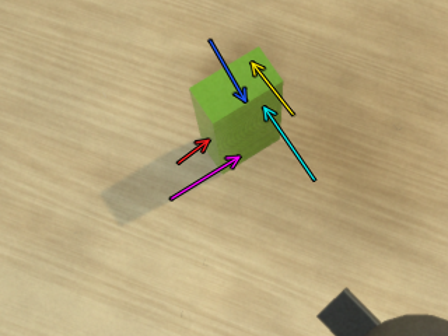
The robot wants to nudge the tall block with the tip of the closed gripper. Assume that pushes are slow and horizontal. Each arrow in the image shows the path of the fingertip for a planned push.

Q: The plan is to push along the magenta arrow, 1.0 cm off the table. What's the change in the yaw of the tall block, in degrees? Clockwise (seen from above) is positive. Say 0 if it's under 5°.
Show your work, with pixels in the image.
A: The push goes from (171, 198) to (238, 157).
In the image, it goes mostly right.
The center of mass is at (239, 116). Projected to the push's height, it's at (241, 137).
The push's line passes below the center of mass.
Pushing right, below the center of mass, turns it counterclockwise.
Answer: -20
